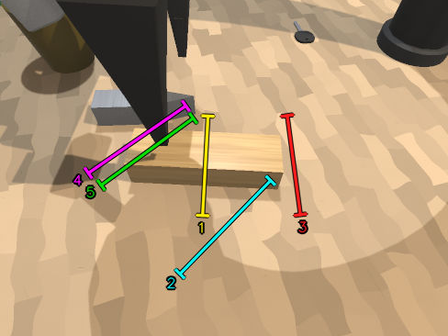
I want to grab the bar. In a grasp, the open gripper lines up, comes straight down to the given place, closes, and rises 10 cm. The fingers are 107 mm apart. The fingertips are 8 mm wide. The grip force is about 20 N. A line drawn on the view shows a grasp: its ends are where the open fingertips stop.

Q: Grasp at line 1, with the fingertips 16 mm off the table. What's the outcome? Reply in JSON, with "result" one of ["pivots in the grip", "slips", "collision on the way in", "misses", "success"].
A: {"result": "success"}
